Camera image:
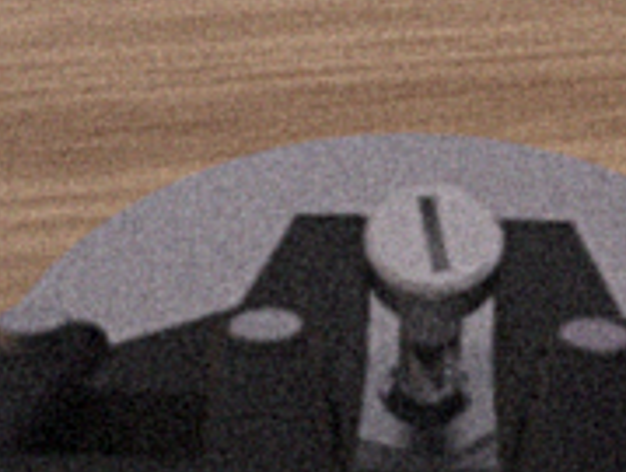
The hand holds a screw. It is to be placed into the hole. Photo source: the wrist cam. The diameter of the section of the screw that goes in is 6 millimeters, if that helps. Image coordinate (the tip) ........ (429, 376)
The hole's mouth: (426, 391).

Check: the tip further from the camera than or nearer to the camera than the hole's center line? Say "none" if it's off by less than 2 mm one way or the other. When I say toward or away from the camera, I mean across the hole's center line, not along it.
none
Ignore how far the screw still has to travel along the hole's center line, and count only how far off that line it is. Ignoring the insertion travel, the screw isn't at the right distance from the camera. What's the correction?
Bring it closer to the camera.
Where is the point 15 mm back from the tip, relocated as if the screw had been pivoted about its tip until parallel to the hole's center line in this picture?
(430, 256)
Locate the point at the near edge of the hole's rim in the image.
(426, 419)
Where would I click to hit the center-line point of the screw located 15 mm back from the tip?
(431, 292)
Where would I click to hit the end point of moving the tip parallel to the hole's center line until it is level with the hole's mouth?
(429, 383)
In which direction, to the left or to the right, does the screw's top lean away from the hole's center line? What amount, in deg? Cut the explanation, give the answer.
1° right
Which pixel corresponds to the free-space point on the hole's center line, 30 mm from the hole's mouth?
(427, 133)
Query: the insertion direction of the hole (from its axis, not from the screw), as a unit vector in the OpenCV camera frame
[0.00, 0.80, 0.60]
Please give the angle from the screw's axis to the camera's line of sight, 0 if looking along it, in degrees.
29
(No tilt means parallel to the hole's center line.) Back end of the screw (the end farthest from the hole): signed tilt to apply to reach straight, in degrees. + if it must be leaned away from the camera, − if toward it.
16°
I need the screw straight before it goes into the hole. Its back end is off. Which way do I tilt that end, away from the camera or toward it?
Away from the camera.
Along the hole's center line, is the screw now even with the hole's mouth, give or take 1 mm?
yes
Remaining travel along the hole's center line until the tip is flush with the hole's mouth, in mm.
0.9 mm
